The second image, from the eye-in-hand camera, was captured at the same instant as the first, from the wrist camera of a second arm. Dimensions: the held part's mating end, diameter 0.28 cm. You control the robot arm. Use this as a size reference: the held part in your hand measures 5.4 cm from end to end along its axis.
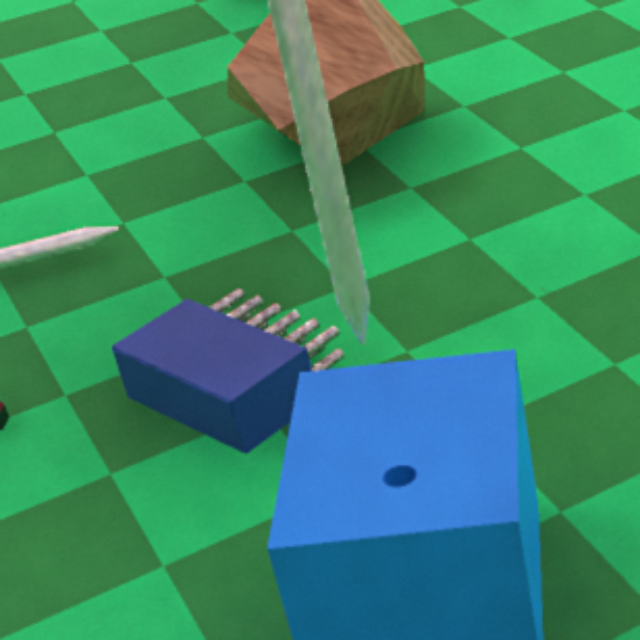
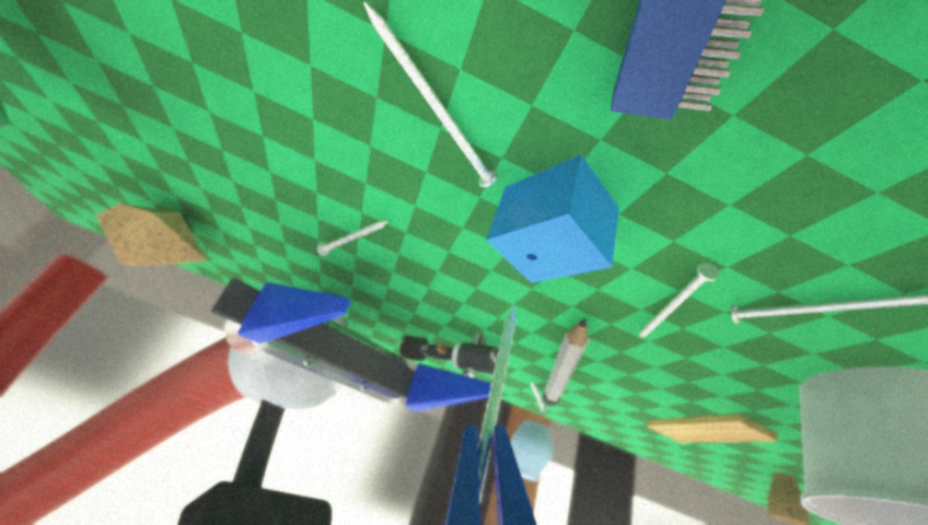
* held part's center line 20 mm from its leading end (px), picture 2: x=499, y=377
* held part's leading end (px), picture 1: x=363, y=343
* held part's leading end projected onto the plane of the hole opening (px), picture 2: x=526, y=257
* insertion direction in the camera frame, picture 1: [0.07, 0.84, 0.54]
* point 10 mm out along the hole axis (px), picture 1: x=381, y=390
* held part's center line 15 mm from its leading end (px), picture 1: x=327, y=185
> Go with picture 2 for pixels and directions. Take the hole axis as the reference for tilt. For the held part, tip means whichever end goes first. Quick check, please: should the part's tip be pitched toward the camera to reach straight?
Yes
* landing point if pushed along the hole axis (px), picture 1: x=393, y=486
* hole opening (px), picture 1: x=399, y=476
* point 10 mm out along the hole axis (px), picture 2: x=524, y=286
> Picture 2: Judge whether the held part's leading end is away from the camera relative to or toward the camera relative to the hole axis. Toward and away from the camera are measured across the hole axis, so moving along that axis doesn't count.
away
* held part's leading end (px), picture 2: x=513, y=306
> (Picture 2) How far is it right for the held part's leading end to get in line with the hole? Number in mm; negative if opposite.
1.4
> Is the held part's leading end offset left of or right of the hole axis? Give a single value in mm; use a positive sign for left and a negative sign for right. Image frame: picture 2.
1.4
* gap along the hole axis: 16.2 mm
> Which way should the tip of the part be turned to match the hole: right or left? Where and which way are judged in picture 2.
Right
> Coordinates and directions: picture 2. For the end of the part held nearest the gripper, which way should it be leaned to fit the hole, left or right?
left
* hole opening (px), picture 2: x=531, y=257
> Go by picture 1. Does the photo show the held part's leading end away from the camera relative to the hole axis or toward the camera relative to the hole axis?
toward
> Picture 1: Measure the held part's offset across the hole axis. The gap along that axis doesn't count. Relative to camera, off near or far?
Near
